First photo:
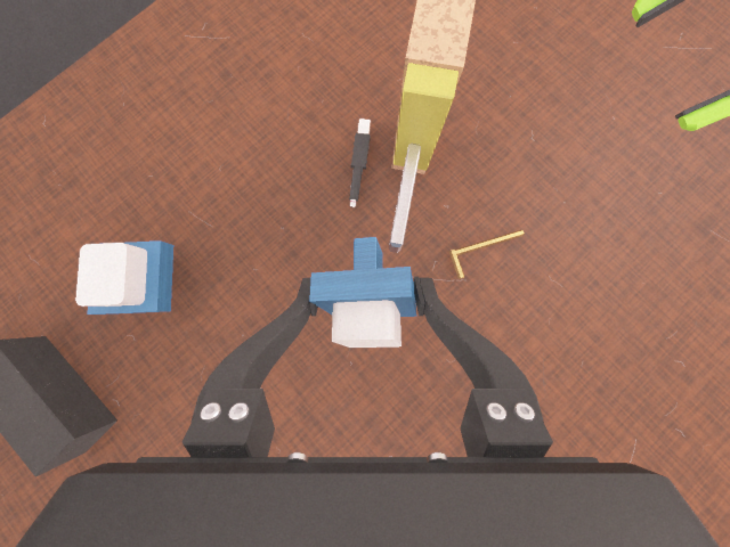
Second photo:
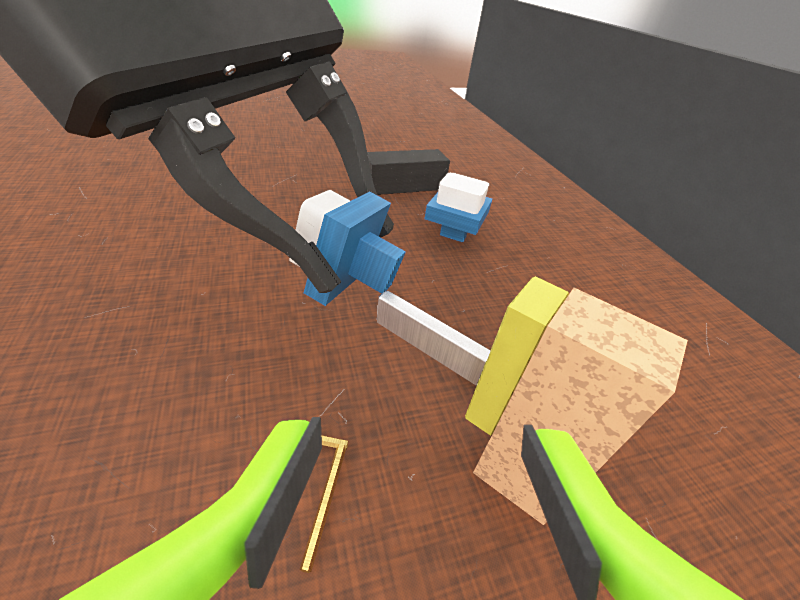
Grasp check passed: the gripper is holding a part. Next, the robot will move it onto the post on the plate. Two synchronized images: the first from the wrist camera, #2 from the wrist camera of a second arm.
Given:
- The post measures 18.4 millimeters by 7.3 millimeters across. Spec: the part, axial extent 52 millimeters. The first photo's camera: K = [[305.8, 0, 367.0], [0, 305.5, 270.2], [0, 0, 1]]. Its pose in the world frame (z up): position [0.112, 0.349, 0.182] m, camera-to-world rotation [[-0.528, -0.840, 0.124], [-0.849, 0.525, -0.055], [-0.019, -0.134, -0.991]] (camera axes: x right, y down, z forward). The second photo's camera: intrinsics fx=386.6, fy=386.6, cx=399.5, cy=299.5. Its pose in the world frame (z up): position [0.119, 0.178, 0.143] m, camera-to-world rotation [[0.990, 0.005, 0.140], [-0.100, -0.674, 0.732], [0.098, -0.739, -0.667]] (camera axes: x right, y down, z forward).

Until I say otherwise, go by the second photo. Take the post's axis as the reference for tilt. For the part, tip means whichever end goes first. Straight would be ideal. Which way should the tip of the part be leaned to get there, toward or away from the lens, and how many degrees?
Toward the lens, 16°

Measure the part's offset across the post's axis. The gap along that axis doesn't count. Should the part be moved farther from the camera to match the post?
No

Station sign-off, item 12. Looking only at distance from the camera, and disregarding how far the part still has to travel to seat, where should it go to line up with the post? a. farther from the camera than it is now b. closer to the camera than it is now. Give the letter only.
b

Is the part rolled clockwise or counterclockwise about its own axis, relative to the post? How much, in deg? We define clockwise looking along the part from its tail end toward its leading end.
11° counterclockwise

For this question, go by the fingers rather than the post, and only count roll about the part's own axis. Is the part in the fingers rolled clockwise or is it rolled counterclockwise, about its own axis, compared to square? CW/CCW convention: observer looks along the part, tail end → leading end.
Counterclockwise
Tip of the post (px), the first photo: [394, 249]
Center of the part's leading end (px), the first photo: [369, 246]
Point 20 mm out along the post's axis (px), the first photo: [388, 283]
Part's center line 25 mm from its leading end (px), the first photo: [369, 291]
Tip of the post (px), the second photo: [379, 305]
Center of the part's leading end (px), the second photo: [394, 273]
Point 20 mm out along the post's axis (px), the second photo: [350, 287]
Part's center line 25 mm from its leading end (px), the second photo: [353, 249]
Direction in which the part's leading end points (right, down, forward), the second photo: [0.86, 0.50, -0.13]
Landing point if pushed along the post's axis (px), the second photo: [399, 275]
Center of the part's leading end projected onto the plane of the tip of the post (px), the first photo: [370, 240]
